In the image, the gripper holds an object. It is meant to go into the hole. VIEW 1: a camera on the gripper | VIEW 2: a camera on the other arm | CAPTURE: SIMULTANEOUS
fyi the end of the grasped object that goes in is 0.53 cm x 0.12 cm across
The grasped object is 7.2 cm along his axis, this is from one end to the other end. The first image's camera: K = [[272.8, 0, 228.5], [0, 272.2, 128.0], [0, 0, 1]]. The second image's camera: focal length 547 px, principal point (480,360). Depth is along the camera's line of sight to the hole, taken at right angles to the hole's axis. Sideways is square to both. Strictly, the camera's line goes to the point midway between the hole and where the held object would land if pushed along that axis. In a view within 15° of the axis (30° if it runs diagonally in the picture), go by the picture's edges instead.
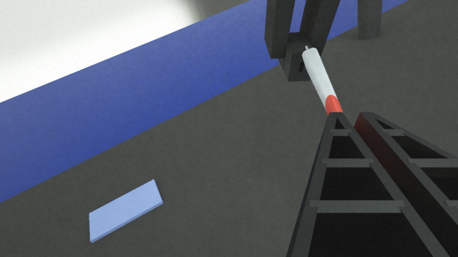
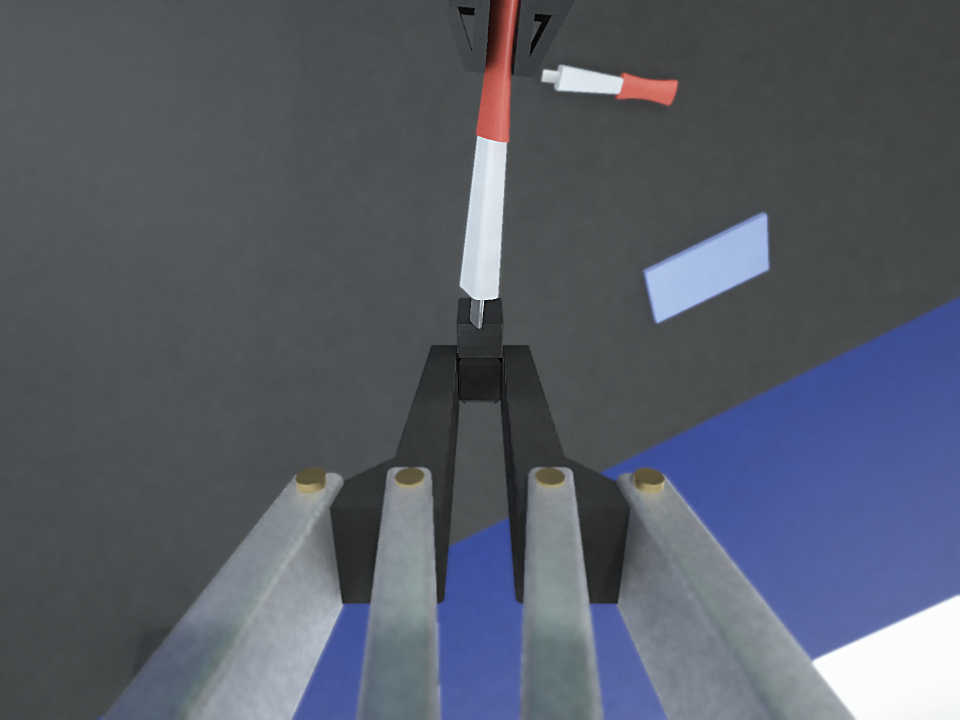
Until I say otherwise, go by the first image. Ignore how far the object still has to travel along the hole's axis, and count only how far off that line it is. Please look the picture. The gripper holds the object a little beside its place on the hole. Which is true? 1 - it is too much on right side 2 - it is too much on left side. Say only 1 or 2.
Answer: 1
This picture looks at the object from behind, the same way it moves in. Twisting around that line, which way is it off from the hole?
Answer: Counterclockwise.
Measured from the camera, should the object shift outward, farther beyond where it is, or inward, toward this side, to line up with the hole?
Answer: Outward
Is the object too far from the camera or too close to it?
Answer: Too close to the camera, by 6.3 mm.
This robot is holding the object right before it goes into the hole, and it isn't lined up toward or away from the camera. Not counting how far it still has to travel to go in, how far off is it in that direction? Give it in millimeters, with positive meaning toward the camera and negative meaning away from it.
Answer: +6.3 mm
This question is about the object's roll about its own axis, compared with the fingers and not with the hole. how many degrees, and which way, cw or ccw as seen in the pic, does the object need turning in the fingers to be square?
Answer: 25° cw
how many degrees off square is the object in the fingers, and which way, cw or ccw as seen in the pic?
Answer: 25° ccw
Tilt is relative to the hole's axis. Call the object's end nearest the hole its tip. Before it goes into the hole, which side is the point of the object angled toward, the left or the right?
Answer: It's angled toward the right.
